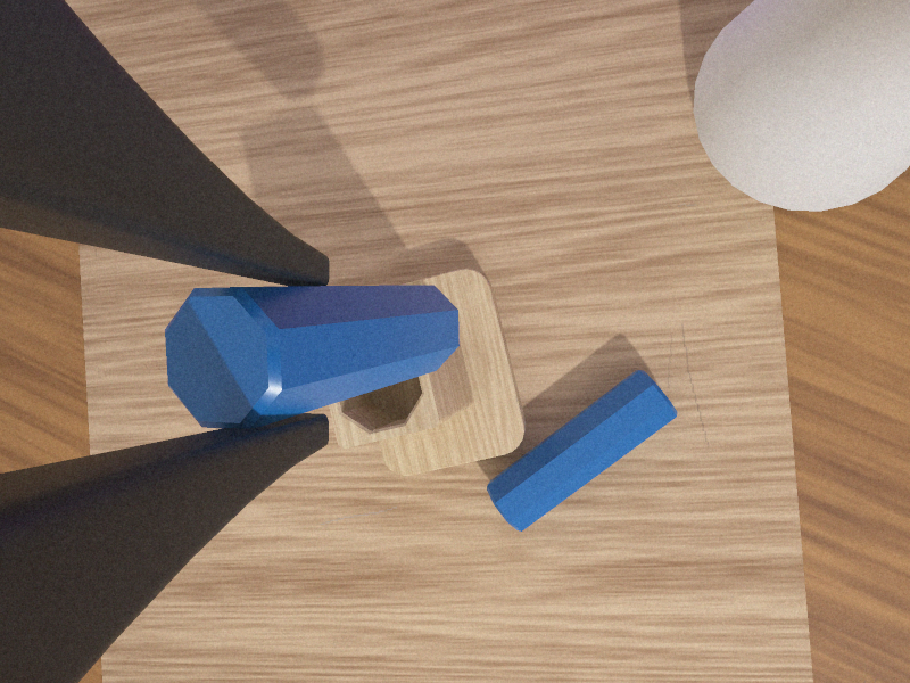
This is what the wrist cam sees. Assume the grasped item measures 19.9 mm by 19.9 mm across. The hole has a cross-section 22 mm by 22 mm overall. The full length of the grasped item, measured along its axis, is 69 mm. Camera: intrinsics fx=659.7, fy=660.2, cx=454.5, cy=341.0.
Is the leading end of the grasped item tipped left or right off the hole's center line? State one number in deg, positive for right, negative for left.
12
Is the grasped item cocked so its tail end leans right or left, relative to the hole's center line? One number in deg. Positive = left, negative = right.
12
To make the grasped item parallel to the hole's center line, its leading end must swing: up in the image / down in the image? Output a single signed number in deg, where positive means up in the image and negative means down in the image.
-6
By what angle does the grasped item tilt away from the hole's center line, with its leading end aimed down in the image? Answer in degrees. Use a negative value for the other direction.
-6
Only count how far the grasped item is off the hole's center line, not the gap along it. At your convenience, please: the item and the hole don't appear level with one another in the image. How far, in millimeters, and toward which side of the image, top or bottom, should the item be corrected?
Toward the bottom, 14.4 mm
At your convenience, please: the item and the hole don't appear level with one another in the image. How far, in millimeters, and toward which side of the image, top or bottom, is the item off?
Toward the top, 14.4 mm
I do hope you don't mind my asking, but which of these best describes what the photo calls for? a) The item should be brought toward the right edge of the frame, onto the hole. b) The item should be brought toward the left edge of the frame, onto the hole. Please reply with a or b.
b
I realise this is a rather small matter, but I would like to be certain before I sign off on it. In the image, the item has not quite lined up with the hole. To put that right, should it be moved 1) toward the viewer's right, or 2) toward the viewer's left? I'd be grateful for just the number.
2
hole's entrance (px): (377, 385)
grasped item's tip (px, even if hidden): (421, 327)
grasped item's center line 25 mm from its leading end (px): (369, 335)
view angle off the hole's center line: 16 degrees
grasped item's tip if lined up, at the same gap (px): (362, 388)
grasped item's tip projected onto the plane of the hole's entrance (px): (431, 329)
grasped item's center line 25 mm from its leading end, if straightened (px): (395, 323)
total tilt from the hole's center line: 14 degrees
